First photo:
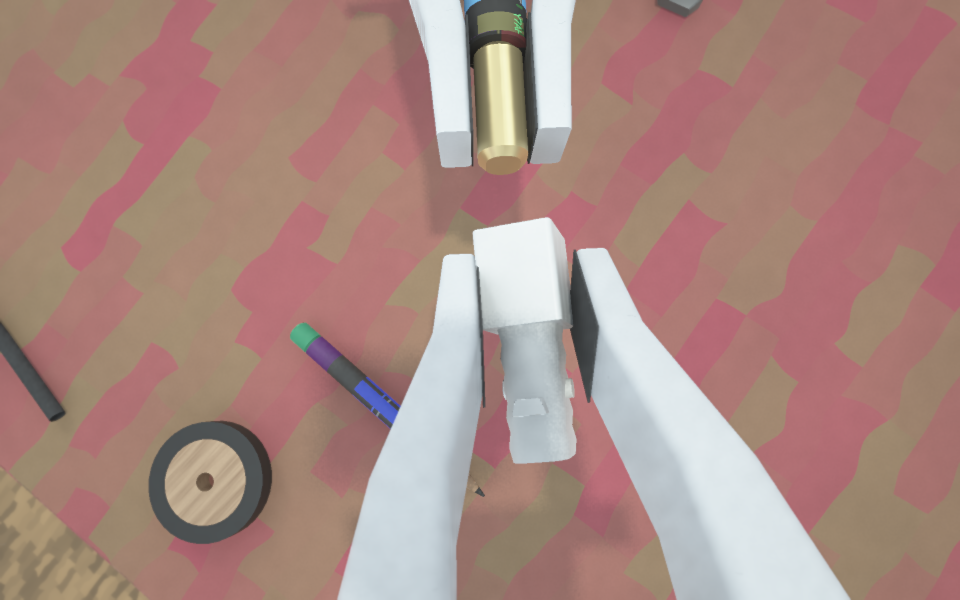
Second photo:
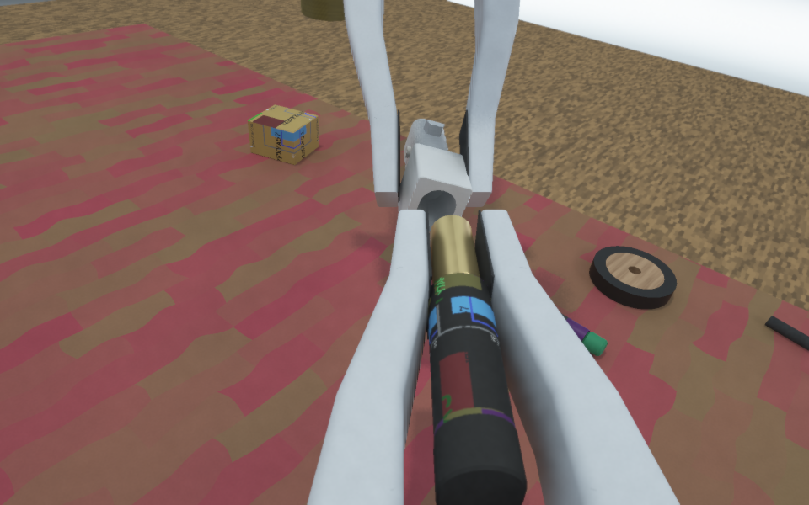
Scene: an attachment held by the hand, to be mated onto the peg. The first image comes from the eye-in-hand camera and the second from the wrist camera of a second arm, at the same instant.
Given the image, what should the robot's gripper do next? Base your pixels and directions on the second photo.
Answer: Swing the attachment's back end 3° right, pivoting on its leading end. Turn it 17° clockwise, as seen from its back end. Shift the attachment 4.2 mm right and 2.5 mm towards the camera. Then slide it straight on.
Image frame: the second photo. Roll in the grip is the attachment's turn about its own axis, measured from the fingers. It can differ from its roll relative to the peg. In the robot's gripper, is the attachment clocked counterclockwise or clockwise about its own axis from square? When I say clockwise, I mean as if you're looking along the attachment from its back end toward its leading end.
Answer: counterclockwise
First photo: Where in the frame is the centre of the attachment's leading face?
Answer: (520, 235)
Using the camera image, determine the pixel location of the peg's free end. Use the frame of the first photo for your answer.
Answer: (503, 165)
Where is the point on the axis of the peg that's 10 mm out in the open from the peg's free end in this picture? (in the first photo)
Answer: (505, 202)
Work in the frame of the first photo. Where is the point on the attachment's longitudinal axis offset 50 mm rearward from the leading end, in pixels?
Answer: (542, 429)
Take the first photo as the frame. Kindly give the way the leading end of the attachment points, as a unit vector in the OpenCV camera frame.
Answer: [-0.10, -0.98, 0.16]
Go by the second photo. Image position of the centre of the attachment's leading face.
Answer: (435, 211)
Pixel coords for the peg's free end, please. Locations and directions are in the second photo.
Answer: (450, 234)
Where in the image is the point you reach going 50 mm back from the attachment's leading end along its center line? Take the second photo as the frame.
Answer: (424, 146)
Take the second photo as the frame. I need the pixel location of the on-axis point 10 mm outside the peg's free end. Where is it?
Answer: (448, 216)
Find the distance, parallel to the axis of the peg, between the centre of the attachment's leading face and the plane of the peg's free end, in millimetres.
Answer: 18.0 mm
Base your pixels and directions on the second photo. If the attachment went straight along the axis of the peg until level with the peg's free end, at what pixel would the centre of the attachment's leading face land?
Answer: (437, 241)
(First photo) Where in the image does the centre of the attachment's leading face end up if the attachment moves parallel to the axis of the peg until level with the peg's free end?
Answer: (516, 169)
